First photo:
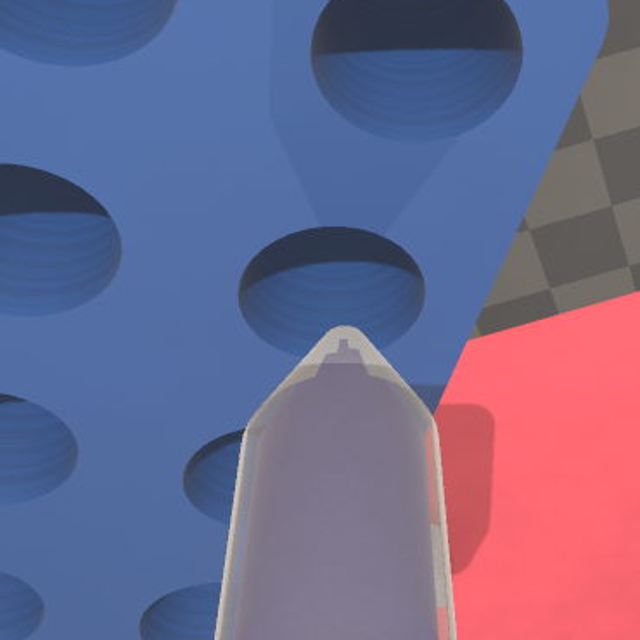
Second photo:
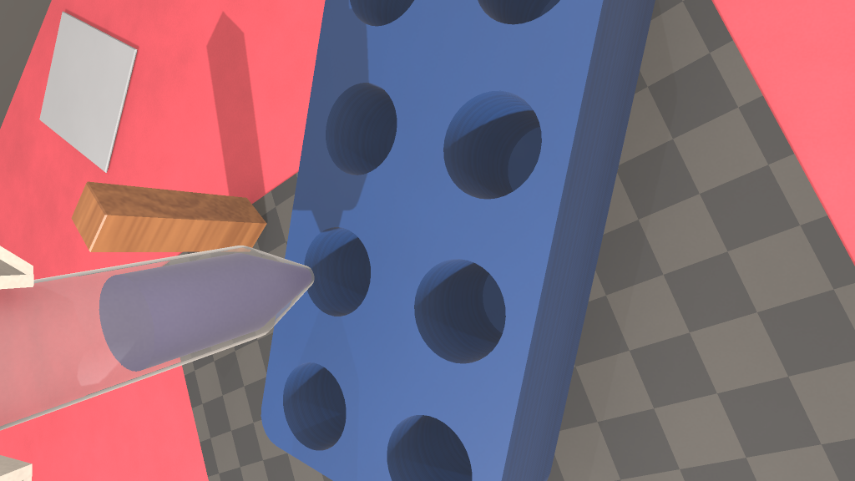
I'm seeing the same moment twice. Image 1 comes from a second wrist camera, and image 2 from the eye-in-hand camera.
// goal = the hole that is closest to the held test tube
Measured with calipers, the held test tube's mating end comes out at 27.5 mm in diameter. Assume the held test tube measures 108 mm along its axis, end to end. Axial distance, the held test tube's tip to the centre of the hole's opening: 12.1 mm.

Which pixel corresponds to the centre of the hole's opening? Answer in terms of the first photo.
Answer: x=333, y=296

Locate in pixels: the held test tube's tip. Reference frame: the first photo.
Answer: x=344, y=342

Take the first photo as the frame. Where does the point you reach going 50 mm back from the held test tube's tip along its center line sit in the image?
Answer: x=338, y=593

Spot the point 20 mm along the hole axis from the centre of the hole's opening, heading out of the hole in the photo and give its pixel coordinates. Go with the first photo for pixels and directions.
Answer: x=330, y=384

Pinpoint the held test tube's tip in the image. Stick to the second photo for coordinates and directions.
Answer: x=306, y=276

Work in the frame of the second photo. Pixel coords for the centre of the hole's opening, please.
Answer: x=335, y=271

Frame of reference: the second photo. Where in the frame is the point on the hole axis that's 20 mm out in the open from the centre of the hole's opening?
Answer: x=292, y=273

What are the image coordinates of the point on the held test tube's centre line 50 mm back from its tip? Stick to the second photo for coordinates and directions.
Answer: x=164, y=313

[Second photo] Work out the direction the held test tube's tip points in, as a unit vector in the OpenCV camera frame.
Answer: [0.53, -0.14, 0.84]

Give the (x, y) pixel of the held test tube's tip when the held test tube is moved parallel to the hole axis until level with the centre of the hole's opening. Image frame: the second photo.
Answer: x=331, y=274

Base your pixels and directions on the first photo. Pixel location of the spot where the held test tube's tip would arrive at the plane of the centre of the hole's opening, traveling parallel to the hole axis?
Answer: x=345, y=291

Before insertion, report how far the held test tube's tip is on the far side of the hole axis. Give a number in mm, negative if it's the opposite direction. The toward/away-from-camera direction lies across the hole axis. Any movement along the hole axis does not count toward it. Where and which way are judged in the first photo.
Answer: -1.1

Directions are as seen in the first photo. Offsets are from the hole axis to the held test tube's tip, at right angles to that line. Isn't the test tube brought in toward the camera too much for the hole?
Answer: Yes

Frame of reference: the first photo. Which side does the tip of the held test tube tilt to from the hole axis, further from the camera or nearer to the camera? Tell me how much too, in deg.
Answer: further, 8°

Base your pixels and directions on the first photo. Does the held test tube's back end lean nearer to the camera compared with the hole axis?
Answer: yes
